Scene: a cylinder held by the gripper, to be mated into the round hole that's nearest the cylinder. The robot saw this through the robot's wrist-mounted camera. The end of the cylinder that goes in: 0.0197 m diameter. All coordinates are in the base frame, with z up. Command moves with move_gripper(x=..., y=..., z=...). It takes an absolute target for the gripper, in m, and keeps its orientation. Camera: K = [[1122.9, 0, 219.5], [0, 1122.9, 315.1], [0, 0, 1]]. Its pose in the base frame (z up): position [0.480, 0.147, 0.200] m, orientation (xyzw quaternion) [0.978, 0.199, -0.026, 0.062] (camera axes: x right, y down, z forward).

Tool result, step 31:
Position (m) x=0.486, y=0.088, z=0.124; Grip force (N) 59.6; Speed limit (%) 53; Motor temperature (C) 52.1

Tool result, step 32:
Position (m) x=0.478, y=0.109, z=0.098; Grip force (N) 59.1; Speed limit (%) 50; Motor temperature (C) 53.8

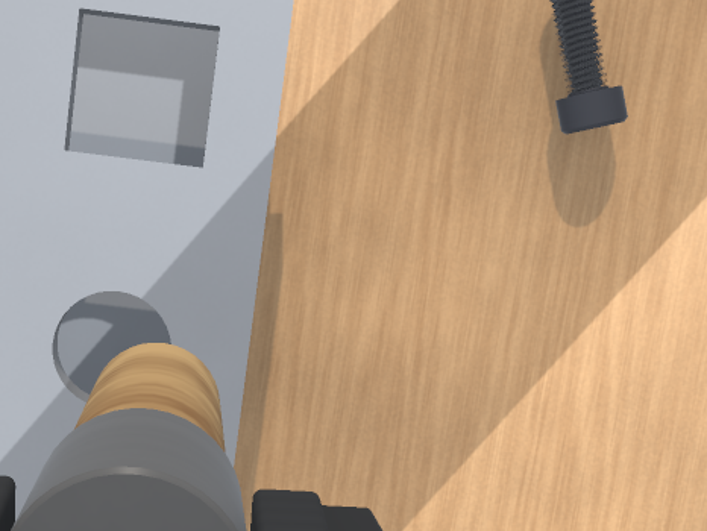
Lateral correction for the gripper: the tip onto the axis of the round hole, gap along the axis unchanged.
move_gripper(x=0.468, y=0.109, z=0.099)
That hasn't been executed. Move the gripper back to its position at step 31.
move_gripper(x=0.486, y=0.088, z=0.124)
